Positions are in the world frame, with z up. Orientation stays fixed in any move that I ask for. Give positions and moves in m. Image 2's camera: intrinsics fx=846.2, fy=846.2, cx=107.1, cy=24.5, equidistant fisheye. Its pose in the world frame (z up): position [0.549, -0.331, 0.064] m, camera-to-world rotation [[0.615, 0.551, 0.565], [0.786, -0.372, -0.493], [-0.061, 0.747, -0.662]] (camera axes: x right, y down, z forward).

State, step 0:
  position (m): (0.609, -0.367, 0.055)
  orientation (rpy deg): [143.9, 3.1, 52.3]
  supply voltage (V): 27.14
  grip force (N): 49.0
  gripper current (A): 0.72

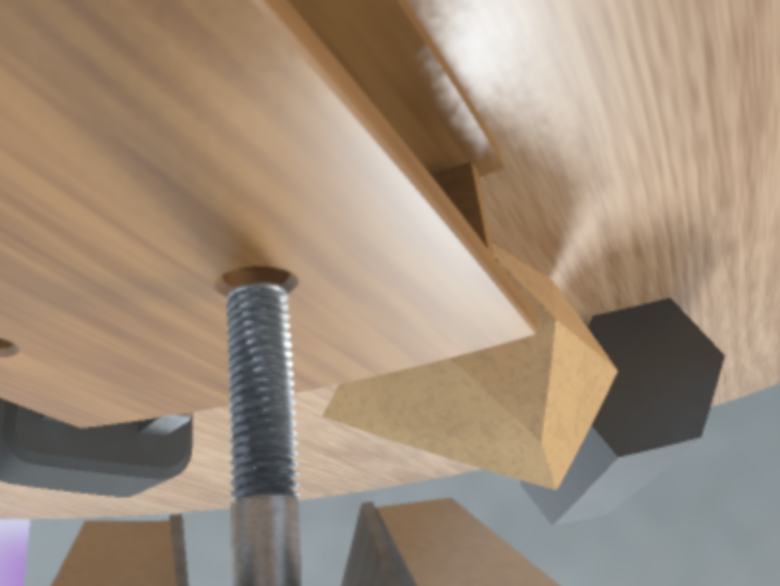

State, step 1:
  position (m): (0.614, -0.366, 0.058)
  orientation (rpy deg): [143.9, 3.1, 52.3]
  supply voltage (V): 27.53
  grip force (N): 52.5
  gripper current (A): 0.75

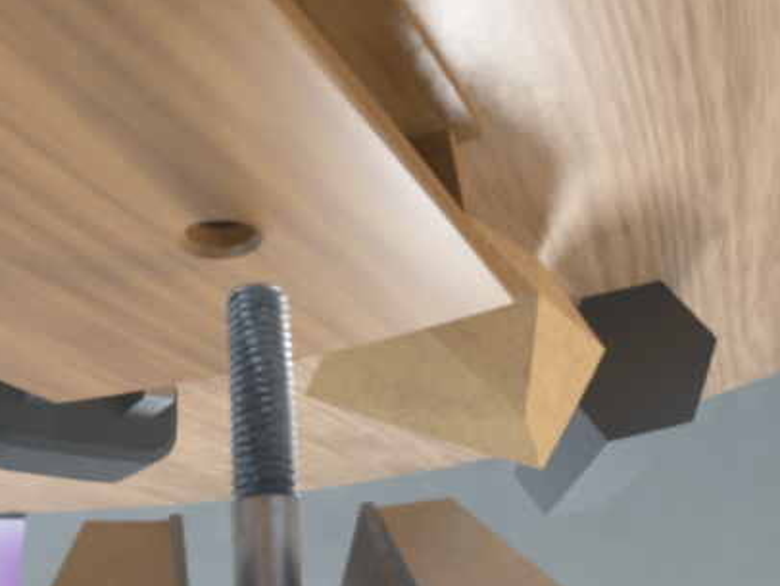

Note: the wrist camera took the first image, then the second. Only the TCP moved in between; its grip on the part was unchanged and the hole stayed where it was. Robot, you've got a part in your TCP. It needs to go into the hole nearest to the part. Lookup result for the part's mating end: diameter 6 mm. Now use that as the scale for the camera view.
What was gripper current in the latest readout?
0.75 A
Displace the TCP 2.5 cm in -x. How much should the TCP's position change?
(-0.025, 0.000, 0.000)
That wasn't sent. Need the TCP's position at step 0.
(0.609, -0.367, 0.055)
